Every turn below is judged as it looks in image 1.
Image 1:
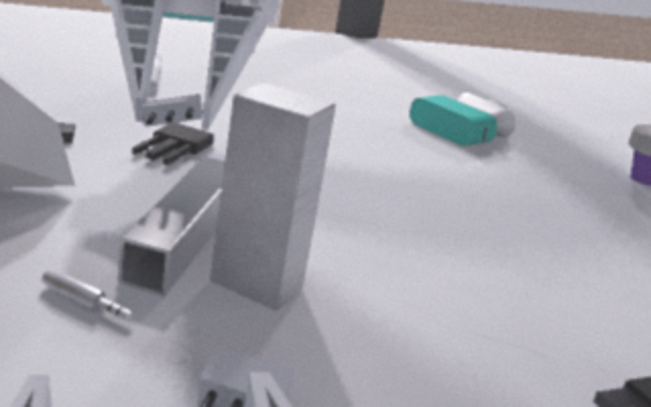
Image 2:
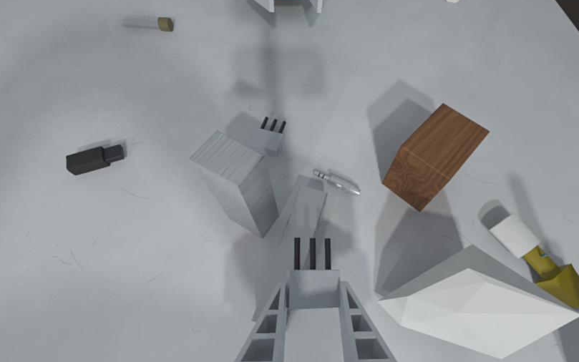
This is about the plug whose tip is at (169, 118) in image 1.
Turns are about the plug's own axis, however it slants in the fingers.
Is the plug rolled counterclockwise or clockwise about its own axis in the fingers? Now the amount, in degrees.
counterclockwise, 14.5 degrees
